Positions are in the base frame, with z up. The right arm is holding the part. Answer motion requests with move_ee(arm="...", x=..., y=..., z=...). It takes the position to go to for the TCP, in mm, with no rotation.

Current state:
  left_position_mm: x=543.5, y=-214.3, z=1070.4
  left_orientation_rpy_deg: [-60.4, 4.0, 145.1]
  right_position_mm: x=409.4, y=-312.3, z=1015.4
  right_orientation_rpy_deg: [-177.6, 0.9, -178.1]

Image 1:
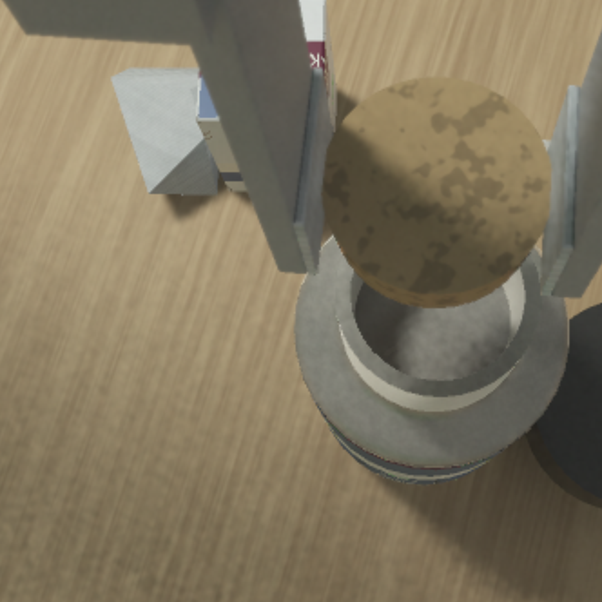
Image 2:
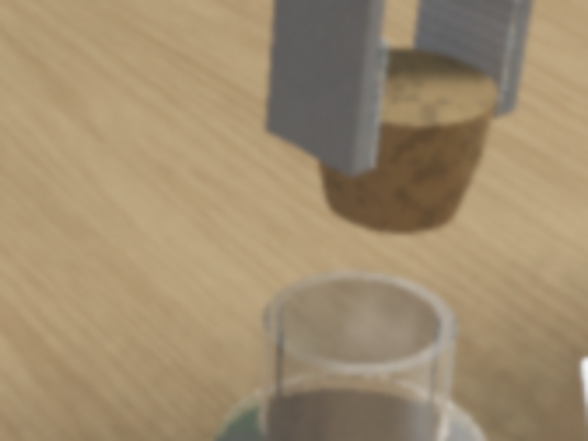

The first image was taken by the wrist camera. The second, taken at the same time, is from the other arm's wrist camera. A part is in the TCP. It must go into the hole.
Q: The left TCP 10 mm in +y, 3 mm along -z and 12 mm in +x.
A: move_ee(arm="left", x=555.5, y=-204.3, z=1067.4)
